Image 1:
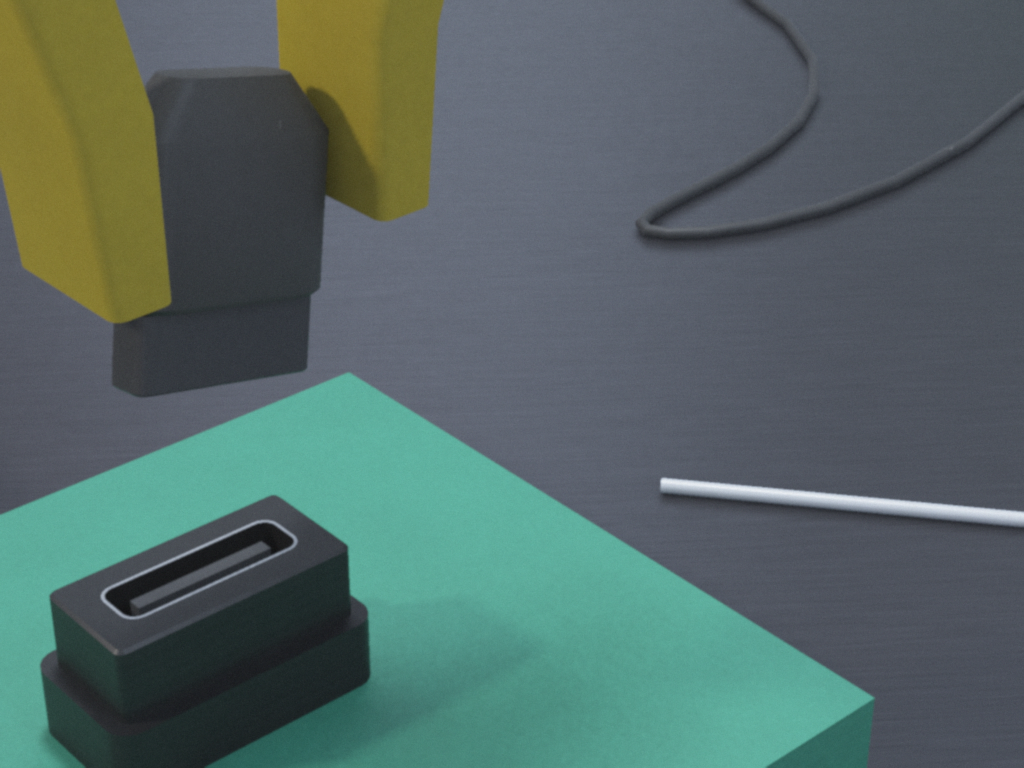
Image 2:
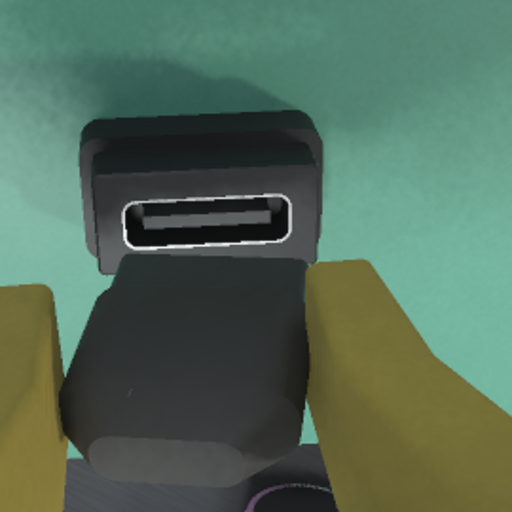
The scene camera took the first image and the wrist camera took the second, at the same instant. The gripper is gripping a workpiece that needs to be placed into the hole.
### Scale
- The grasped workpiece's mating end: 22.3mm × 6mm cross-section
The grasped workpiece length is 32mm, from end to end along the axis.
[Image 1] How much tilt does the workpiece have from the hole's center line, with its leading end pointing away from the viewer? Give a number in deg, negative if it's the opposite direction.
-13
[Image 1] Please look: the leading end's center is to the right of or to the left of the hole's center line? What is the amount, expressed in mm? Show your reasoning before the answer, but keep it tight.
Leading end at (211, 377), hole at (201, 568)
Gap along the axis ≈ 26.5 mm
Pushed straight in, it lands at (227, 581)
Its miss has a component of 25.5 px to the right
Scale that way ≈ 8.95 px/mm
Offset = 25.5 / 8.95 = 2.8 mm
=> right, 2.8 mm
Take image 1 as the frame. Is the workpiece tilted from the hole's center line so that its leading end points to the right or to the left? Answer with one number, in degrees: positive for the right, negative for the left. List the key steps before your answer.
Leading end at (211, 377)
30 mm back along its center line: (223, 96)
If it were straight, that would be at (191, 115)
The difference has a component of 34.4 px to the right
At about 10.03 px/mm, that's 34.4 / 10.03 = 3.4 mm
Its back end leans asin(3.4 / 30) = 7° that way, so its leading end points to the left
=> -7
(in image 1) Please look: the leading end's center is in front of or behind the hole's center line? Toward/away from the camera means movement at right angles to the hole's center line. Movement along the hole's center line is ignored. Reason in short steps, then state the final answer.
Image 1: leading end at (211, 377), hole at (201, 568)
Image 2: leading end at (214, 276), hole at (207, 222)
Let g be the gap along the axis, d the offset away from image 1's camera, and s the offset to the right in image 1
s ≈ 2.8 mm
In image 1 it looks 20.0 mm out along the axis: 0.82 g + 0.57 d = 20.0
In image 2 it looks -0.2 mm across the axis (right is positive): -0.63 d - 0.78 s = -0.2
Solving: g = 26.6 mm, d = -3.1 mm
=> in front
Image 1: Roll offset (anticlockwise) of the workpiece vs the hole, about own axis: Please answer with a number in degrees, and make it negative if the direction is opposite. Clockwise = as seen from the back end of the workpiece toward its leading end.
+1
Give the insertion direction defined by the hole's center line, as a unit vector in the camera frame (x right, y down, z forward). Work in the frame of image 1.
[0.00, 0.86, 0.50]
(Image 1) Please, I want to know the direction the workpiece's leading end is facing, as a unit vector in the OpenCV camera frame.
[-0.08, 0.96, 0.28]
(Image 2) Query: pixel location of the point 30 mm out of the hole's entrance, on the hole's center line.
(224, 320)
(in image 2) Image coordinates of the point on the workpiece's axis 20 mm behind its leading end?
(187, 381)
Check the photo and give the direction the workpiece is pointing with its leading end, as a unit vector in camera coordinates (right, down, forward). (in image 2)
[0.14, -0.60, 0.78]
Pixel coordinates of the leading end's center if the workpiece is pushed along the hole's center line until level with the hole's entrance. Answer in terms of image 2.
(200, 194)
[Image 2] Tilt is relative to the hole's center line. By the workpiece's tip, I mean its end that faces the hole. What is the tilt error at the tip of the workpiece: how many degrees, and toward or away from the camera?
6° toward the camera
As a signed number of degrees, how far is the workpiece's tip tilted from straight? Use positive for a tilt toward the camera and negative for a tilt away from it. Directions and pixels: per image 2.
+6°
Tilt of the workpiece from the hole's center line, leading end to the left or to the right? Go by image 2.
right
